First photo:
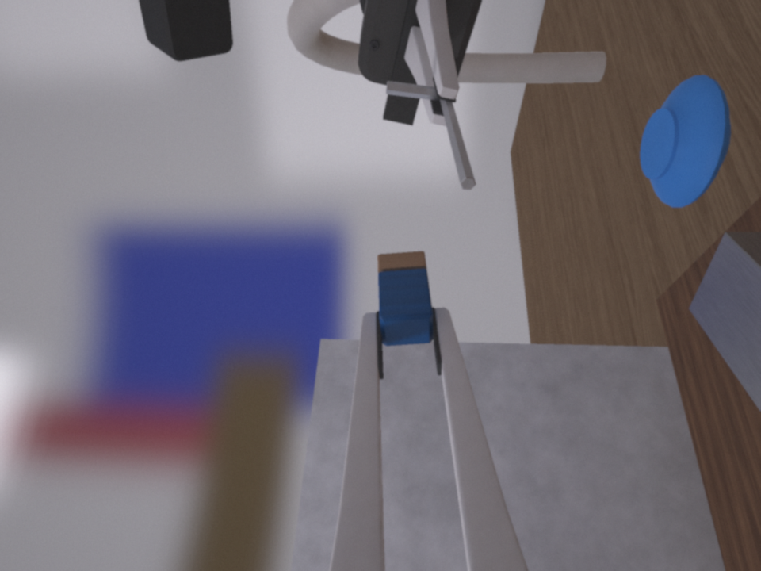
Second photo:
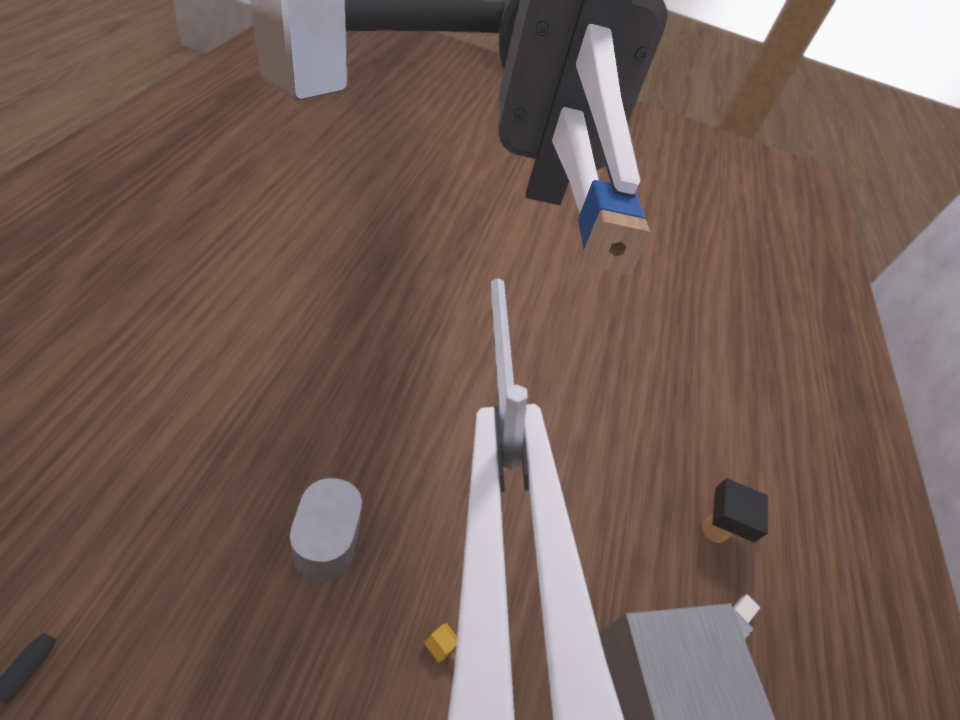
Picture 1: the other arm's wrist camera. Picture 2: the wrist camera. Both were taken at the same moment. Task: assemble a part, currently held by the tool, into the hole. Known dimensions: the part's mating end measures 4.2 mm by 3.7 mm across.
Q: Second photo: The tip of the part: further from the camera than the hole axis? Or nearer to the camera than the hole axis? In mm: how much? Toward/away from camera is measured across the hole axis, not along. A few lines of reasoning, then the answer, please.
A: The second photo: tip at (497, 283), hole at (617, 249)
The first photo: tip at (468, 184), hole at (401, 268)
Let g be the gap along the axis, d the offset away from the second photo's camera, and s the offset to the right in the second photo
s ≈ -33.2 mm
In the second photo it looks -0.4 mm out along the axis: 0.57 g + 0.81 d + 0.15 s = -0.4
In the first photo it looks 19.9 mm out along the axis: 0.71 g - 0.28 d - 0.64 s = 19.9
Solving: g = 0.3 mm, d = 5.5 mm
Answer: 5.5 mm further

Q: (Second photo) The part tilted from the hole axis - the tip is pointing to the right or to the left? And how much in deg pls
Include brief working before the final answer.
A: Tip at (497, 283)
50 mm back along its center line: (509, 427)
If it were straight, that would be at (496, 422)
The difference has a component of 11.6 px to the right
At about 4.57 px/mm, that's 11.6 / 4.57 = 2.5 mm
Its rear end leans asin(2.5 / 50) = 3° that way, so its tip points to the left
Answer: 3° left

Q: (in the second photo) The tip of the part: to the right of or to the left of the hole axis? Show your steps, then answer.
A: Tip at (497, 283), hole at (617, 249)
Gap along the axis ≈ 0.3 mm
Pushed straight in, it lands at (497, 283)
Its miss has a component of 123.4 px to the left
Scale that way ≈ 3.72 px/mm
Offset = 123.4 / 3.72 = 33.2 mm
Answer: left

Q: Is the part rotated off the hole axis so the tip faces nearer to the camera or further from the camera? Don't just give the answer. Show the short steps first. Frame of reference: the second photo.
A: Tip at (497, 283)
50 mm back along its center line: (509, 427)
If it were straight, that would be at (496, 422)
The difference has a component of 6.3 px further from the camera
At about 2.99 px/mm, that's 6.3 / 2.99 = 2.1 mm
Its rear end leans asin(2.1 / 50) = 2° that way, so its tip points nearer to the camera
Answer: nearer

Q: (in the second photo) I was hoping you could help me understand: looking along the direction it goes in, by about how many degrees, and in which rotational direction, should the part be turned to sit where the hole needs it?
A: 12° clockwise

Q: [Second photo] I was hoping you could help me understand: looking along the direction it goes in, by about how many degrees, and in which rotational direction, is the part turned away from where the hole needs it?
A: 12° counterclockwise

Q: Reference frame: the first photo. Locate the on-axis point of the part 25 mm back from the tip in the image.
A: (456, 138)

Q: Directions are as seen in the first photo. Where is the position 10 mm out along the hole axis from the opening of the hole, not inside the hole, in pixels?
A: (400, 245)

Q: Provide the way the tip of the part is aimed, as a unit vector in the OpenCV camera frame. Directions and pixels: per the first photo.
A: [0.01, 0.70, -0.72]

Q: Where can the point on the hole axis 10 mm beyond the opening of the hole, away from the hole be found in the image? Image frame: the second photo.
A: (623, 271)

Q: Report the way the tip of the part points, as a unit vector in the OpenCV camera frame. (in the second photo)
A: [-0.04, -0.72, 0.69]

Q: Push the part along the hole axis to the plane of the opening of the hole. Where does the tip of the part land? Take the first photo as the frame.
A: (468, 184)

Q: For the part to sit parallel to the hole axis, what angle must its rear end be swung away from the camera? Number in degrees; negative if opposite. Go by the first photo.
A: -4

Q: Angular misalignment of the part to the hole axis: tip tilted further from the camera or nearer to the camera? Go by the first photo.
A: nearer
